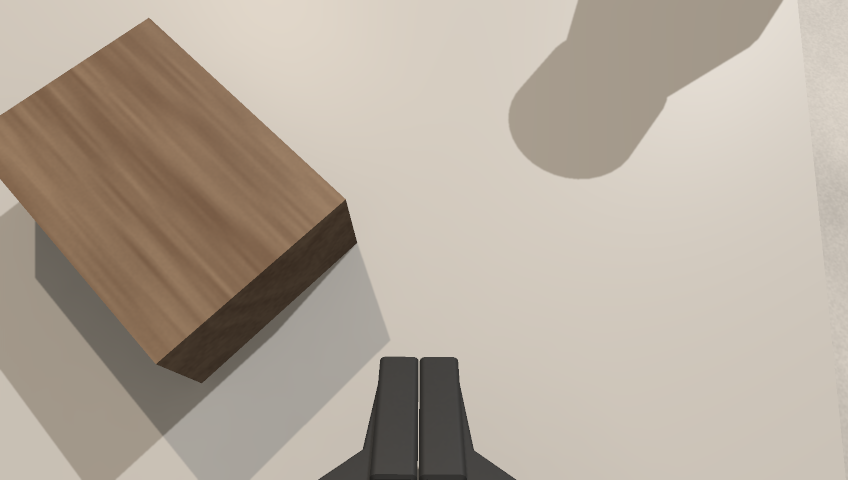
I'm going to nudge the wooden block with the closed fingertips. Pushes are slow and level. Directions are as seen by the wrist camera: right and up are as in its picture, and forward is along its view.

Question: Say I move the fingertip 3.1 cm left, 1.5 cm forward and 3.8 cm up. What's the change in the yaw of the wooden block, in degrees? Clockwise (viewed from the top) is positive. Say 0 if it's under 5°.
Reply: -16

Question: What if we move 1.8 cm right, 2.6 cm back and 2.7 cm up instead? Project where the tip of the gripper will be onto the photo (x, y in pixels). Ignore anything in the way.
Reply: (545, 258)
